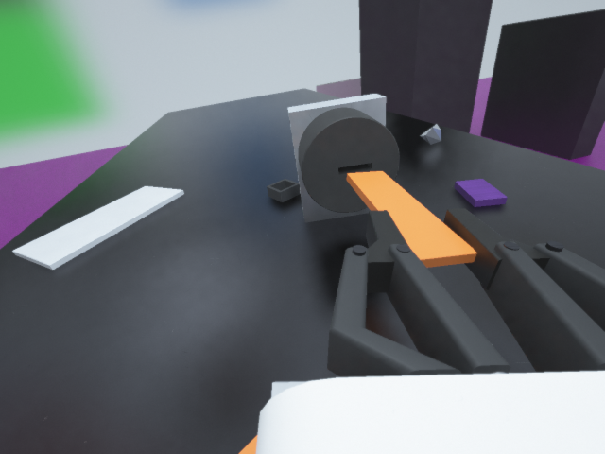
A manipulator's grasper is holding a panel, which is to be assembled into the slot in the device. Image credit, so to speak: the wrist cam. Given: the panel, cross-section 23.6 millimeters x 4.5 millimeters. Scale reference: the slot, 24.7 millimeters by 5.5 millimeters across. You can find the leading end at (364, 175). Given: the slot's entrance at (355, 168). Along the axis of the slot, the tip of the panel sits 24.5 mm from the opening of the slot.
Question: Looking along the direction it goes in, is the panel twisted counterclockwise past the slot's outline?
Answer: No.
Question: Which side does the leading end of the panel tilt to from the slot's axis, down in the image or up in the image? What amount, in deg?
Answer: up, 0.3°
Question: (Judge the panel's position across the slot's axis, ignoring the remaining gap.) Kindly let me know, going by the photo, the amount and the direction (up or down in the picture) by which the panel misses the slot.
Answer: Up, 4.1 mm
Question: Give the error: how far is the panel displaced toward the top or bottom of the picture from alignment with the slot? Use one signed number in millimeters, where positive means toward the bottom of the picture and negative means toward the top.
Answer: -4.1 mm
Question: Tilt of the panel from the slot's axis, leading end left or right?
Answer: left
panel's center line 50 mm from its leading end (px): (399, 211)
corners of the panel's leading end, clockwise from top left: (346, 173), (382, 170), (381, 177), (346, 180)
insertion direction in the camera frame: [-0.07, -0.52, 0.85]
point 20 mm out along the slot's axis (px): (362, 178)
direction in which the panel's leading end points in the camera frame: [-0.16, -0.52, 0.84]
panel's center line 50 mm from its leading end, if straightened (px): (391, 210)
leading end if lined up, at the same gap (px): (364, 181)
